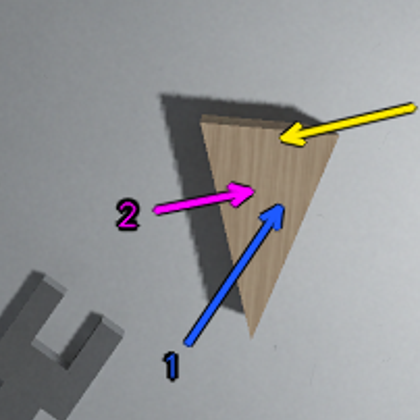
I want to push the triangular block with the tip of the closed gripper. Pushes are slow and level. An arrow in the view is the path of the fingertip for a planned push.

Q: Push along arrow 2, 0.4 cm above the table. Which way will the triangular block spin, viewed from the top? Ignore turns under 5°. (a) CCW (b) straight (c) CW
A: b
